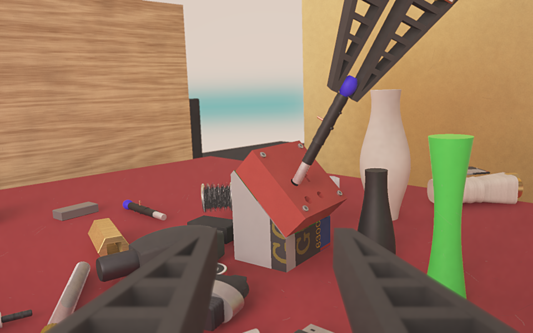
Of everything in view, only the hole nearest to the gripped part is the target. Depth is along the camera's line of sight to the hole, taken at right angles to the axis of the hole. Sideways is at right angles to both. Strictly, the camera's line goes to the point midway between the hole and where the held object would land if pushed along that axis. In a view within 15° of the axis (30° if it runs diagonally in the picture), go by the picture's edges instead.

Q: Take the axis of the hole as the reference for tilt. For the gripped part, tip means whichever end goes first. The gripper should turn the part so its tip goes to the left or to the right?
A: So the tip goes to the left.

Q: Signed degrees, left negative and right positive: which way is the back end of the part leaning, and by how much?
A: -14°

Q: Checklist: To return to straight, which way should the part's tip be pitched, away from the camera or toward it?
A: The tip should be pitched 12° away from the camera.

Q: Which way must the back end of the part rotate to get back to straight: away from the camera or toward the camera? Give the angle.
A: Toward the camera, 12°
